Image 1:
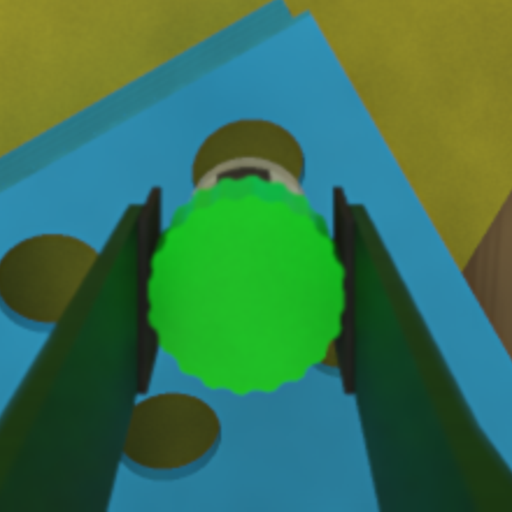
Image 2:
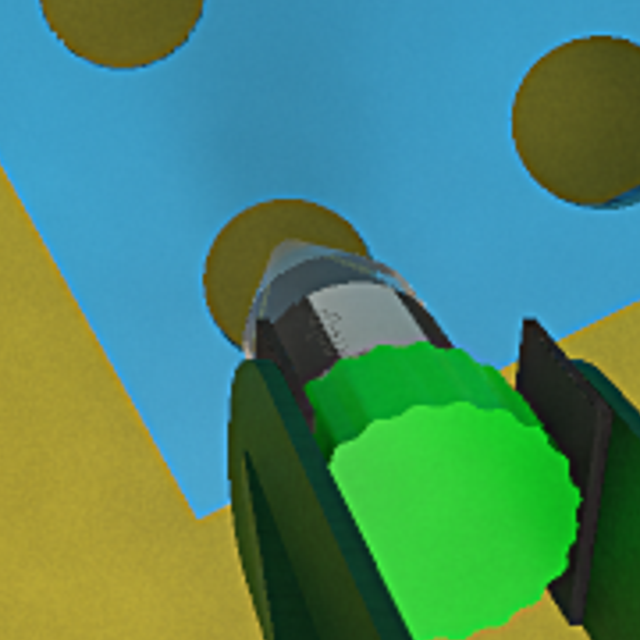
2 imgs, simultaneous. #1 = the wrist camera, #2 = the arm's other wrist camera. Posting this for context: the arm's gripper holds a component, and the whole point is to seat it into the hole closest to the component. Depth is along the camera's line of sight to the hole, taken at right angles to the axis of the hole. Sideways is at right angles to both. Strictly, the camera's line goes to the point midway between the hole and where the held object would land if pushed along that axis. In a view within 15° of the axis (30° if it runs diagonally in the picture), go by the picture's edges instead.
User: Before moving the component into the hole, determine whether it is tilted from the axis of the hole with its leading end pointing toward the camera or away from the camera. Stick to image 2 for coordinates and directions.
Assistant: Toward
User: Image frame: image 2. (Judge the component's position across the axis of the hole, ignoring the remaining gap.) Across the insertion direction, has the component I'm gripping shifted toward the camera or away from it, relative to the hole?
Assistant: It has shifted toward the camera.
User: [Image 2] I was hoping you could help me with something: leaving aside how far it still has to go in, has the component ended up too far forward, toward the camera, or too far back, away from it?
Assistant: forward
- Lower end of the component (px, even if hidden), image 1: [249, 189]
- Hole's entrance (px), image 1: [248, 171]
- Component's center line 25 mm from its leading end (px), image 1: [248, 230]
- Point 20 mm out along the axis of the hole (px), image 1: [262, 228]
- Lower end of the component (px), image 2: [290, 258]
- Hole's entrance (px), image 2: [289, 283]
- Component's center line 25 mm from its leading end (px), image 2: [350, 364]
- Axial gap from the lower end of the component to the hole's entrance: 0.9 mm
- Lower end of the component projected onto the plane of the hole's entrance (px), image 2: [289, 256]
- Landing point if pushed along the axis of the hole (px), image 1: [248, 187]
